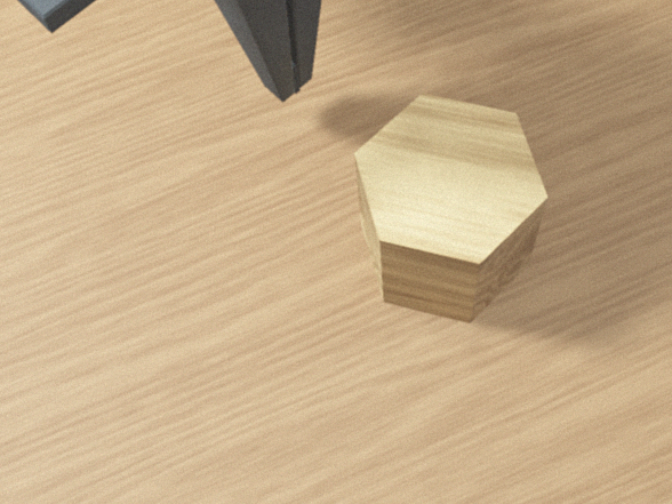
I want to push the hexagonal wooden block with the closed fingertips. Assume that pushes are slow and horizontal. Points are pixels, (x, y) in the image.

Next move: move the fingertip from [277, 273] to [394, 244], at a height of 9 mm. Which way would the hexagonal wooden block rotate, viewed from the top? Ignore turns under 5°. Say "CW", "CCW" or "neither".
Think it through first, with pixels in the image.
In the image, it goes mostly right.
The center of mass is at [446, 212]. Projected to the push's height, it's at [445, 231].
The push's line passes through the center of mass.
Pushing right, through the center of mass, slides it with almost no turn.
Answer: neither
